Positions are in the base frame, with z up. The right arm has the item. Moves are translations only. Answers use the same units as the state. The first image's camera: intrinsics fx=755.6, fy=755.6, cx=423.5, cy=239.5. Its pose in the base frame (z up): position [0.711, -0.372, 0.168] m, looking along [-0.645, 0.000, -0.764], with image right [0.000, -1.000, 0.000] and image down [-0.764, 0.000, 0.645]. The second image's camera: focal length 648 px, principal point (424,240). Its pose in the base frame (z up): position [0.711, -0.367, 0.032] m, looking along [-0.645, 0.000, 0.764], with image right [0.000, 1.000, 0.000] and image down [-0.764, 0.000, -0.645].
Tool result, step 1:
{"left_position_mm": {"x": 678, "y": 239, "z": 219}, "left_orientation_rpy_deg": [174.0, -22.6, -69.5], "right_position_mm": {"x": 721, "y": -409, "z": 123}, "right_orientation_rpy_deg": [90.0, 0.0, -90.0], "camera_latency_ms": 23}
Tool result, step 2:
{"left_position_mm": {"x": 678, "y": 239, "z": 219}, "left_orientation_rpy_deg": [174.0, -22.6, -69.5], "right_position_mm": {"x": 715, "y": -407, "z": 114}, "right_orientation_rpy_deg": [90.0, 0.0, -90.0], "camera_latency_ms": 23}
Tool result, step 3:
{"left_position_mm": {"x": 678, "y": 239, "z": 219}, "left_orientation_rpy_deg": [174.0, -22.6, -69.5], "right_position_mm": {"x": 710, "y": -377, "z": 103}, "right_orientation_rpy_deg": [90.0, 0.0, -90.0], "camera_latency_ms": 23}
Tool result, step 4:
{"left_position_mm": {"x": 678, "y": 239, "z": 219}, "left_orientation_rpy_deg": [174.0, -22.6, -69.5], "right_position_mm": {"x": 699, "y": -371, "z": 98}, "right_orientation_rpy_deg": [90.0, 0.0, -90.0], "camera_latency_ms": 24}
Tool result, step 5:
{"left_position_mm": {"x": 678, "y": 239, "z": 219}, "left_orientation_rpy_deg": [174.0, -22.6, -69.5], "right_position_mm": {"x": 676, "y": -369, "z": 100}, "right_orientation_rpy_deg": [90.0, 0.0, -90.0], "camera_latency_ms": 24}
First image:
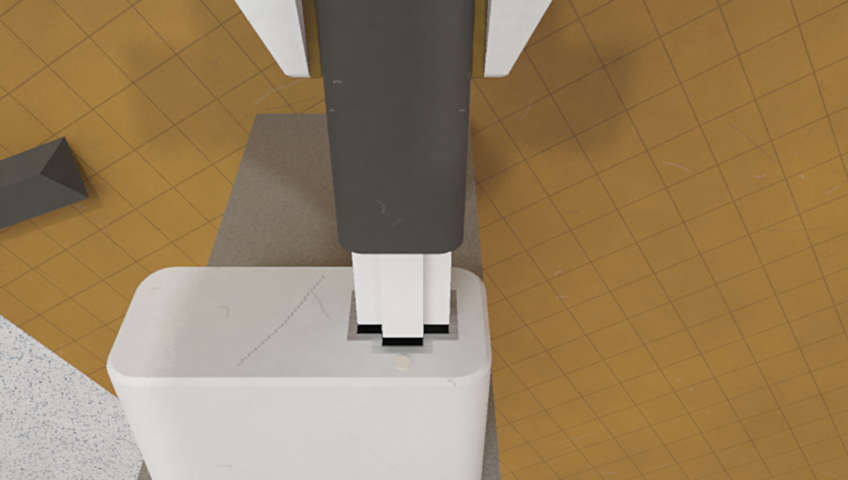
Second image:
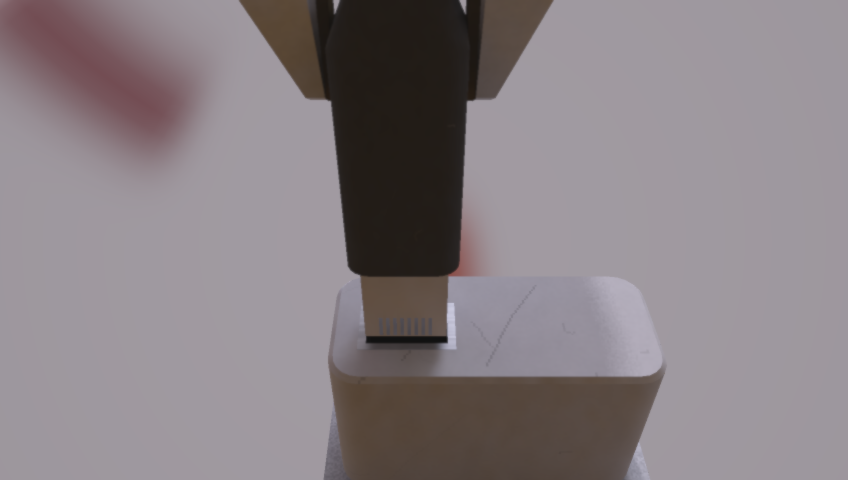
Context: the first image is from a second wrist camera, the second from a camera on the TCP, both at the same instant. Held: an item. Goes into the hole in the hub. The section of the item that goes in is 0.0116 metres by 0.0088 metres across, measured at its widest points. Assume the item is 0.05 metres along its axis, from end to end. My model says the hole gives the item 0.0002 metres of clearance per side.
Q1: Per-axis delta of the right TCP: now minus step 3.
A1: {"x": -34, "y": 8, "z": -3}

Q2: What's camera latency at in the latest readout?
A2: 24 ms

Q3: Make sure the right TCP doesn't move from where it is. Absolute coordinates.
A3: {"x": 676, "y": -369, "z": 100}

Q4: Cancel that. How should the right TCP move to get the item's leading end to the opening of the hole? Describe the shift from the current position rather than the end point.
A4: {"x": -1, "y": 0, "z": 0}
